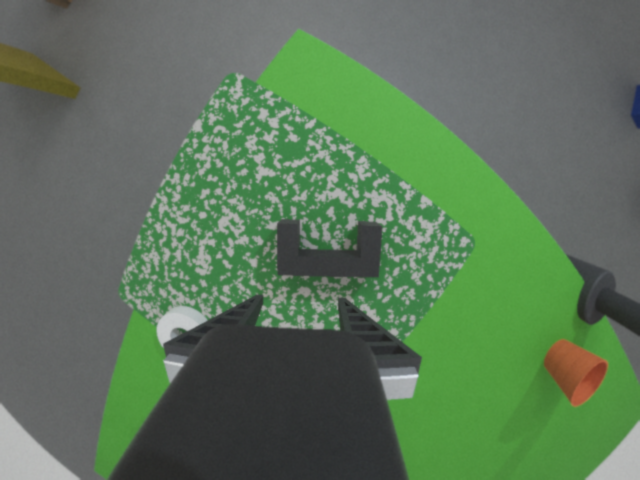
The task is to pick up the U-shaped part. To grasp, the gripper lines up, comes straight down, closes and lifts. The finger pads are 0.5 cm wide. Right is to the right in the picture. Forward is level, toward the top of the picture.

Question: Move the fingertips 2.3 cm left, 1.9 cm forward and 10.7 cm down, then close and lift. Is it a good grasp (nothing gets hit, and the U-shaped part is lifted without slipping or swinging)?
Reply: Yes.

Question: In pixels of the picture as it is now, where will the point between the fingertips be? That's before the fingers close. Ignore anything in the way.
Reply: (283, 235)

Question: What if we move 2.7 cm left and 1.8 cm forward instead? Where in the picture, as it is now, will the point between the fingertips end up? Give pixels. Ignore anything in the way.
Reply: (252, 270)

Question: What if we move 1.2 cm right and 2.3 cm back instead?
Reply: (321, 334)

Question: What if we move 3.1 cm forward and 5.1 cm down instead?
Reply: (304, 232)

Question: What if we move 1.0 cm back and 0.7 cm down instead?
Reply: (301, 310)
